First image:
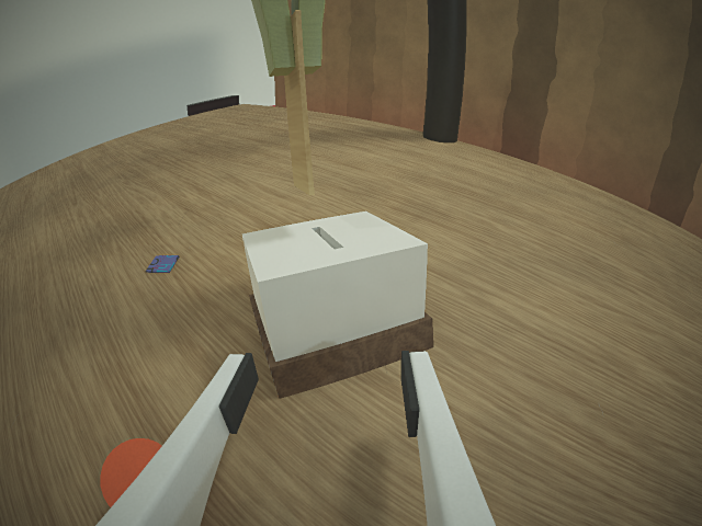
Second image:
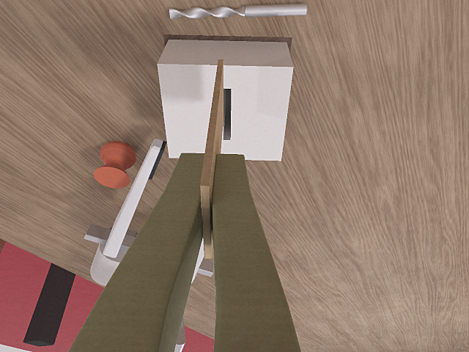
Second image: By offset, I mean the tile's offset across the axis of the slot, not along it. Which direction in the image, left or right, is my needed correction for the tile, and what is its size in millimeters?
Right, 4.1 mm
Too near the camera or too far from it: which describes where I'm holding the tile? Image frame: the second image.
Too near the camera.
